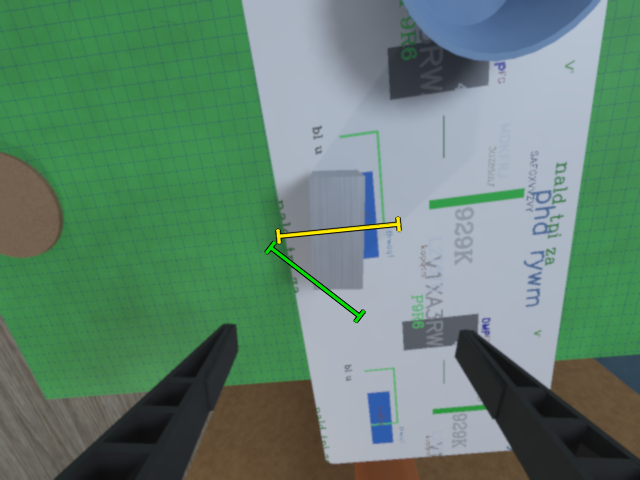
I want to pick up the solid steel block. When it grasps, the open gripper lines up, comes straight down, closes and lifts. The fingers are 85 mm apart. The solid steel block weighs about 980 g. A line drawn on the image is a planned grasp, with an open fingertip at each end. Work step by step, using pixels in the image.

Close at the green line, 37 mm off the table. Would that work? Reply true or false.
Open fingertips: (270, 247) and (359, 316)
Way in: clear.
The fingers overlap it by 11 mm from their tips.
They meet a corner or a slope.
That's too steep for friction to hold.
Answer: false
